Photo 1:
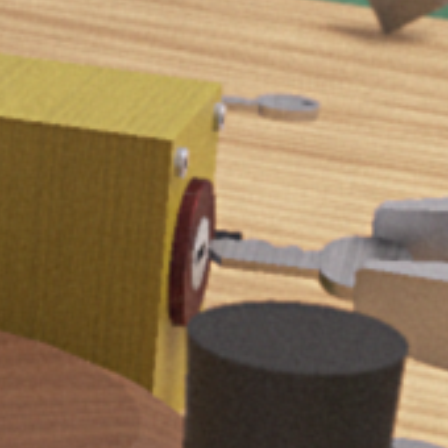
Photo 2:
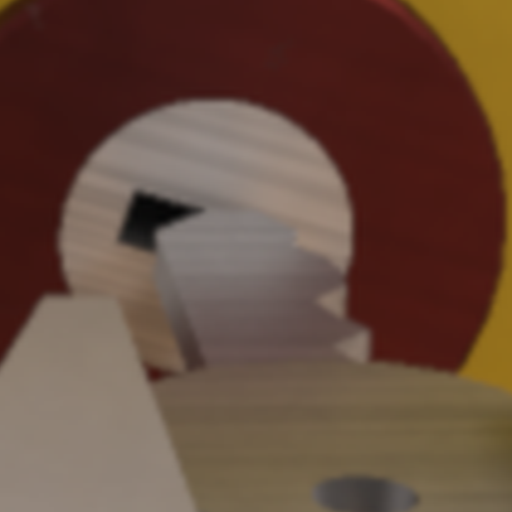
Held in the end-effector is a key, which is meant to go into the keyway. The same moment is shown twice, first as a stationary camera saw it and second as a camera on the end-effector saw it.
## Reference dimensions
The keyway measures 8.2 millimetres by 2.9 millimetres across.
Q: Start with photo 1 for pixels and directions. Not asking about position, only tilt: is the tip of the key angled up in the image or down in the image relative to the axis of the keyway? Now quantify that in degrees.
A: Down, 0.8 degrees
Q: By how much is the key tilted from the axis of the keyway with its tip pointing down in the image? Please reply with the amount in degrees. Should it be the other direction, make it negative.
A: +0.8
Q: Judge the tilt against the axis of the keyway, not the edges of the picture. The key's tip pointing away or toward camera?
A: toward
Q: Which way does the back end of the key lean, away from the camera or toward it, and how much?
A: Away from the camera, 2.2 degrees.
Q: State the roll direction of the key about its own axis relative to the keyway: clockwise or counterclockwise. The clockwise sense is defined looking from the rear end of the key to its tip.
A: Counterclockwise
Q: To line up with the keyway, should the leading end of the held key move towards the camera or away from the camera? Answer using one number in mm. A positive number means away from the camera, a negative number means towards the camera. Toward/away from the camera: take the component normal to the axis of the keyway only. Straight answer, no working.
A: 0
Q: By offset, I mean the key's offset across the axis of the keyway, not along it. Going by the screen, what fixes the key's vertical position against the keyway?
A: Bring it lower
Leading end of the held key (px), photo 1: [209, 249]
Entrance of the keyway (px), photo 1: [200, 253]
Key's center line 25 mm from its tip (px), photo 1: [337, 265]
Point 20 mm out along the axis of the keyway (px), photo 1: [302, 268]
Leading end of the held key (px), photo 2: [230, 235]
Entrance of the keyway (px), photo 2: [206, 238]
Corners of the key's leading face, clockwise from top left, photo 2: [206, 210], [255, 210], [253, 259], [204, 260]
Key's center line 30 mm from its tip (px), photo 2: [336, 480]
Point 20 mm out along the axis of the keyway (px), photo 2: [250, 386]
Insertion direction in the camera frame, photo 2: [0.01, -0.35, 0.94]
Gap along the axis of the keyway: 2 mm
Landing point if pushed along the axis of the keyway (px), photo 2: [226, 225]
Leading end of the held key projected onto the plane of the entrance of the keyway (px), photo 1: [201, 248]
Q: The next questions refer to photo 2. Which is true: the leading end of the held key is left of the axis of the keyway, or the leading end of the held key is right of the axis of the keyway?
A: Right
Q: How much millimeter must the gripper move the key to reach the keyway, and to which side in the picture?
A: 1 mm to the left
